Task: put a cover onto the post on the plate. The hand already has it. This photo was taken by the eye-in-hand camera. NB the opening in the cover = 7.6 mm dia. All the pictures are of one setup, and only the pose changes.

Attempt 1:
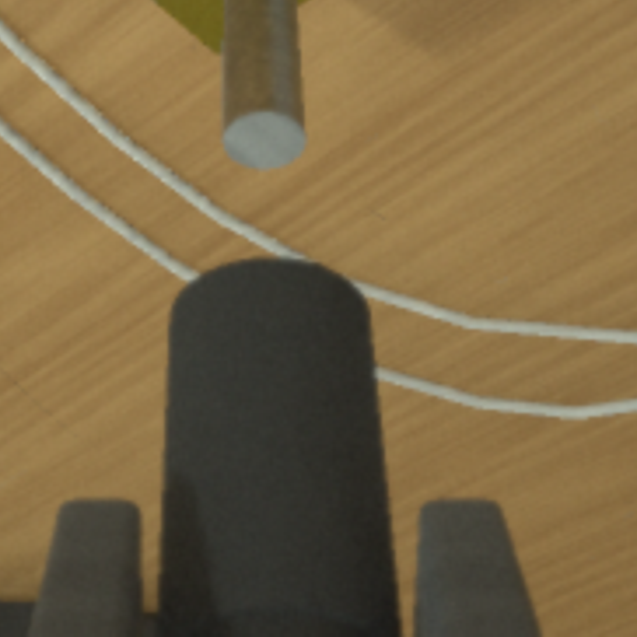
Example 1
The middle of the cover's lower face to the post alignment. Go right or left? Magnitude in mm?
0.0 mm
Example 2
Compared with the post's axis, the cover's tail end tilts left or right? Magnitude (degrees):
0°
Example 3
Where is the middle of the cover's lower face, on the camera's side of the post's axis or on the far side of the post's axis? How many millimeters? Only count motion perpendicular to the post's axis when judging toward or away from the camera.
0.0 mm
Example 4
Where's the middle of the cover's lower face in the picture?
(269, 317)
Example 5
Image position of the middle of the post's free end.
(264, 141)
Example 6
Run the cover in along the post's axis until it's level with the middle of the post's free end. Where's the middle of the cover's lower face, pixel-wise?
(264, 141)

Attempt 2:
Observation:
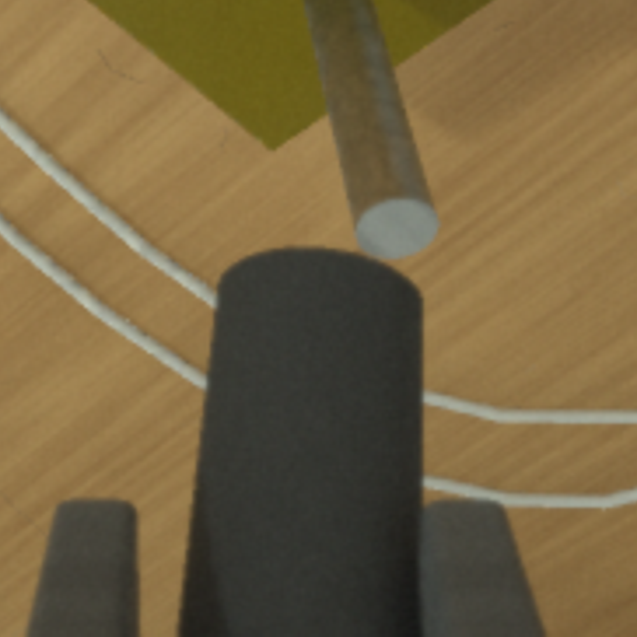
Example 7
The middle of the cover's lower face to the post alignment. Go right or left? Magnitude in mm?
right, 6.9 mm
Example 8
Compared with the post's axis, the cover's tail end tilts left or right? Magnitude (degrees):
left, 14°
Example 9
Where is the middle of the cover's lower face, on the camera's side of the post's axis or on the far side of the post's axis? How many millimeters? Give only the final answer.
camera's side, 9.1 mm
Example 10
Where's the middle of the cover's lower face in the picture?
(320, 295)
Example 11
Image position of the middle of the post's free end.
(397, 229)
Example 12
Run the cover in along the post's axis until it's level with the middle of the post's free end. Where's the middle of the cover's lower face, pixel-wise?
(297, 169)

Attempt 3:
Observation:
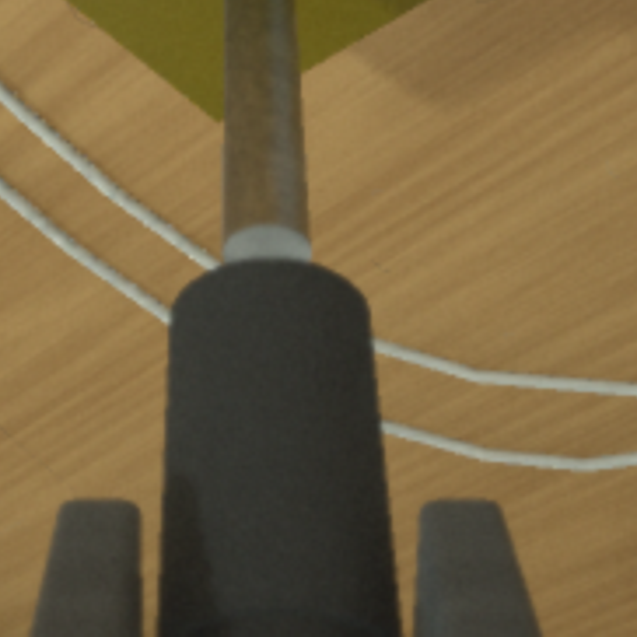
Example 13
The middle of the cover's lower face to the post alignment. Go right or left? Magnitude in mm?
0.0 mm
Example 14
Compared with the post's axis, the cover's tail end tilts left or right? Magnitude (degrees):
0°
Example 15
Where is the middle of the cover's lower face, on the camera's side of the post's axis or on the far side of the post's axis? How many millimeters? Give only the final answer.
camera's side, 2.0 mm
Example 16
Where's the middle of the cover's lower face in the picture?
(269, 317)
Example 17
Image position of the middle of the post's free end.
(267, 253)
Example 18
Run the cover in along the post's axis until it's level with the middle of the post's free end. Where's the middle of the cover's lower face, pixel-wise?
(267, 237)
